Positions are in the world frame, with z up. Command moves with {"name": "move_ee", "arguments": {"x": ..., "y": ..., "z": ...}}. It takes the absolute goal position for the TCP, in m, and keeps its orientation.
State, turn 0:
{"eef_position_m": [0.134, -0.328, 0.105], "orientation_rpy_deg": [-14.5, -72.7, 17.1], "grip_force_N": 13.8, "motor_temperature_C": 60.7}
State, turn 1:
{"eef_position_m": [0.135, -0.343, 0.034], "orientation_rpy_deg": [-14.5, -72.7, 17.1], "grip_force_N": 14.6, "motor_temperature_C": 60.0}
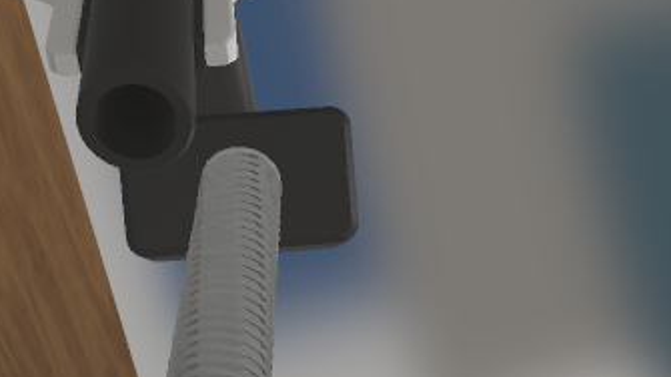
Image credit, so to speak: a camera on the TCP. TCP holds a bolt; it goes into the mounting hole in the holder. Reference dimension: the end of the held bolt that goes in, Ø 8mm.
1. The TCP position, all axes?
[0.135, -0.343, 0.034]

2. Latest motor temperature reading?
60.0 C

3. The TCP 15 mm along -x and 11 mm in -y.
{"name": "move_ee", "arguments": {"x": 0.120, "y": -0.354, "z": 0.034}}
